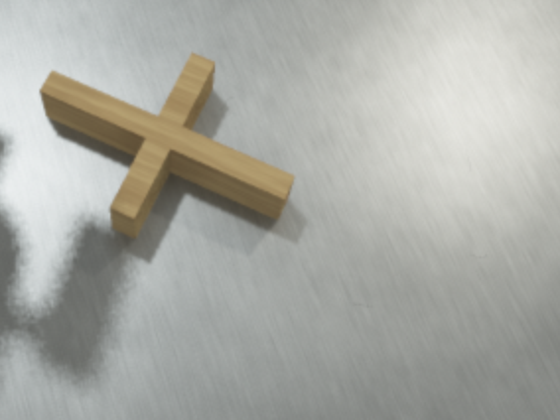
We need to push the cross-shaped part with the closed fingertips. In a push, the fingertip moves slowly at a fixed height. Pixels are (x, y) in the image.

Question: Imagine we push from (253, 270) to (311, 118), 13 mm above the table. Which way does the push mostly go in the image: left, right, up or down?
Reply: up

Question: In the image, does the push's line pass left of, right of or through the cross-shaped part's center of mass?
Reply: Right of it

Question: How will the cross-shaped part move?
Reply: It slides, and turns counterclockwise by about 45° (seen from above).
